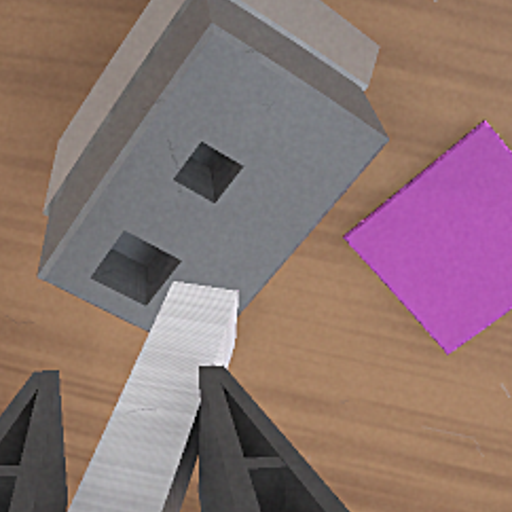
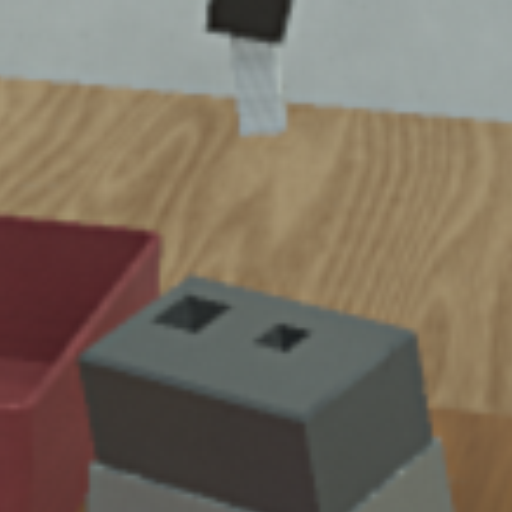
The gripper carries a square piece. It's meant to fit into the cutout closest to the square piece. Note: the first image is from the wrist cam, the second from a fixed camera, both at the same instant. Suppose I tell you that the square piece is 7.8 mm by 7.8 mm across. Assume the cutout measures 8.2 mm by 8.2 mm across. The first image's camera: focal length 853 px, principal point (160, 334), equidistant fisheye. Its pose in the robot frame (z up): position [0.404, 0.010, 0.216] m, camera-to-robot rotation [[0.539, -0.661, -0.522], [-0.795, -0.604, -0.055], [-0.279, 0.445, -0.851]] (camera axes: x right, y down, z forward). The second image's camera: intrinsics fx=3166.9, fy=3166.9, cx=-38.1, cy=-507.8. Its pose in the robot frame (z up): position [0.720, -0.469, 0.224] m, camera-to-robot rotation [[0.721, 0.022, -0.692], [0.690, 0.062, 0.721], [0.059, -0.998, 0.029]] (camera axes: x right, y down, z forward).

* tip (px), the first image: (204, 313)
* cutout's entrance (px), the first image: (208, 173)
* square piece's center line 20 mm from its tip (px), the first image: (160, 426)
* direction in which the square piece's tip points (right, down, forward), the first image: [0.26, -0.59, 0.77]
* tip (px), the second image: (264, 130)
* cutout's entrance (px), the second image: (282, 337)
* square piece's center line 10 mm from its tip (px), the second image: (258, 76)
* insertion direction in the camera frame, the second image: [0.18, 0.96, 0.22]
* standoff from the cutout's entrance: 41 mm
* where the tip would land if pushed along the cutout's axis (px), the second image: (298, 329)
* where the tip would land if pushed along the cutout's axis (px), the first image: (191, 157)
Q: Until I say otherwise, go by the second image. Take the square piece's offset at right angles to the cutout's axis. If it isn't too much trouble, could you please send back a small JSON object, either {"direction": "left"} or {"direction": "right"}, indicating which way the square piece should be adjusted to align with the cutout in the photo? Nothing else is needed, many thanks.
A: {"direction": "left"}
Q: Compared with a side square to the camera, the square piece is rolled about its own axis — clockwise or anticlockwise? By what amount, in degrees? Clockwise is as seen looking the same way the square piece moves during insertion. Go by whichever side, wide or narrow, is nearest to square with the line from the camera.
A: Hard to tell from this view: somewhere between 39 degrees clockwise and 13 degrees anticlockwise. A closer look or another angle would help.
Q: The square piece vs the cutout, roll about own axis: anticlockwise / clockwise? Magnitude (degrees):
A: anticlockwise, 33 degrees
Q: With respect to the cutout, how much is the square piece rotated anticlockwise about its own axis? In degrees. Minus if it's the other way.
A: +33
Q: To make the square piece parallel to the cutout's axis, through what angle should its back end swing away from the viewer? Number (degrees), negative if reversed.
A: -15
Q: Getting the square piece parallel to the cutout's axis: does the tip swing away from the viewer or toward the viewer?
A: away
